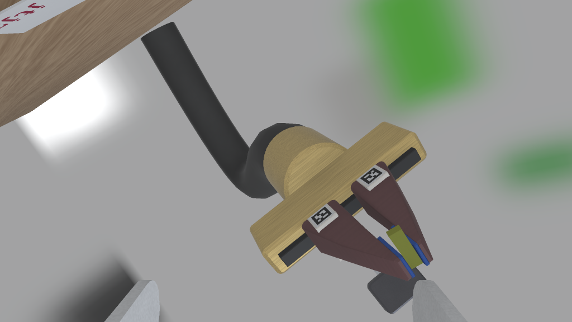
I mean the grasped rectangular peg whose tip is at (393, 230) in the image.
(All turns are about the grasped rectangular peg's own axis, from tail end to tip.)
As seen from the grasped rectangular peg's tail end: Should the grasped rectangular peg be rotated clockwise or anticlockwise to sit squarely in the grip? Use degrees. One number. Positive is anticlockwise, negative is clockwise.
-13
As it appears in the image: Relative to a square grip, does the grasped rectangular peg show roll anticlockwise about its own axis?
No
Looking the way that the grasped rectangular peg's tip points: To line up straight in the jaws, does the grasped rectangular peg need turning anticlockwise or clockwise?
Clockwise
